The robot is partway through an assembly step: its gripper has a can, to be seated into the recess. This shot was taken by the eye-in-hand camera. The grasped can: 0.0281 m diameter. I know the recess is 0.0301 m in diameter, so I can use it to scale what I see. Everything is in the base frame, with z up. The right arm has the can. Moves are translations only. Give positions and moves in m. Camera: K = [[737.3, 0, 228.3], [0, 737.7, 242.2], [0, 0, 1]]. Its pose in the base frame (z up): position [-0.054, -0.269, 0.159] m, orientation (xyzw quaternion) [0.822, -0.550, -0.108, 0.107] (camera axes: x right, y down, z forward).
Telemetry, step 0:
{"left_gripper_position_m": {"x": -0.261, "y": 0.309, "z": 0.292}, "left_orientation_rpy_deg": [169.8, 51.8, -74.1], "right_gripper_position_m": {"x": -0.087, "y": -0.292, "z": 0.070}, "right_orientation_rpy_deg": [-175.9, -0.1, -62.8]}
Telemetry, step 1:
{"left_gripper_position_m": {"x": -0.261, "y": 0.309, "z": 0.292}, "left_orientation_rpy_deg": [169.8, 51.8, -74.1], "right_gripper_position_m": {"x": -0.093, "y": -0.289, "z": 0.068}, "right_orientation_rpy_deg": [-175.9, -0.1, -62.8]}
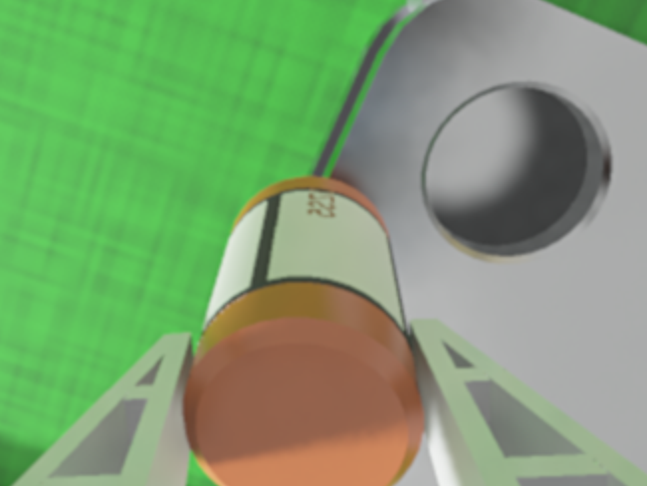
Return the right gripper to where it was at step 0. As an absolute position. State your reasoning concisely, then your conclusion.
Now at {"x": -0.093, "y": -0.289, "z": 0.068}
Move by {"x": 0.006, "y": -0.003, "z": 0.002}
x: -0.093 + 0.006 = -0.087
y: -0.289 - 0.003 = -0.292
z: 0.068 + 0.002 = 0.070
Final answer: {"x": -0.087, "y": -0.292, "z": 0.070}
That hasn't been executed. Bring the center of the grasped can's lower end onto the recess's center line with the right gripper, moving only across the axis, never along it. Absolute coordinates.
{"x": -0.068, "y": -0.317, "z": 0.068}
